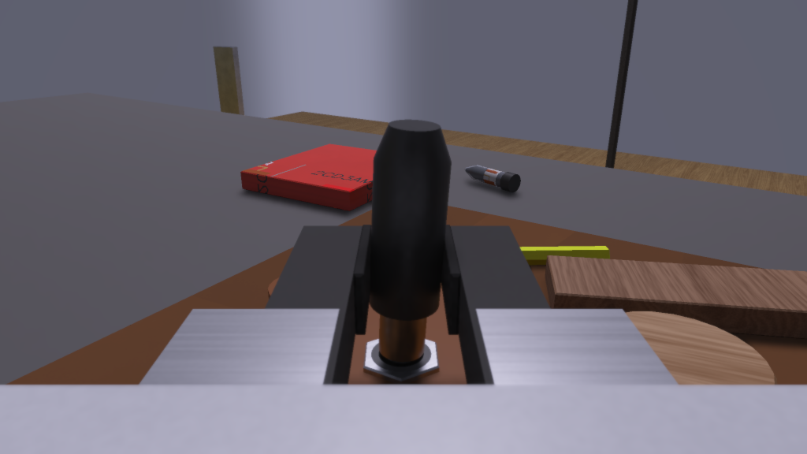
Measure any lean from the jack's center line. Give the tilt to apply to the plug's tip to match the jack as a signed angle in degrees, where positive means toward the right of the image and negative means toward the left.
+3°
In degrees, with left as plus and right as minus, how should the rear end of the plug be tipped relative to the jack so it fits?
+3°
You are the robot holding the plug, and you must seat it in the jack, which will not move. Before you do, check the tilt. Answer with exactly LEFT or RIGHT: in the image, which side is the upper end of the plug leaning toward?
RIGHT
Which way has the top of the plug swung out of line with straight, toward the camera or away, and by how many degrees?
Toward the camera, 2°
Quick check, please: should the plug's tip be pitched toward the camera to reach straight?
Yes
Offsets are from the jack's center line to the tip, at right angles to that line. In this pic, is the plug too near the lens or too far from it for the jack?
Too near
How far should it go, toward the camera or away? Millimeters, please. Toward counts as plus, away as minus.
-3.3 mm
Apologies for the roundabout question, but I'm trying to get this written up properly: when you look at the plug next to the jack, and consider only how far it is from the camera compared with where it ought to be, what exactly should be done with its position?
Move it farther from the camera
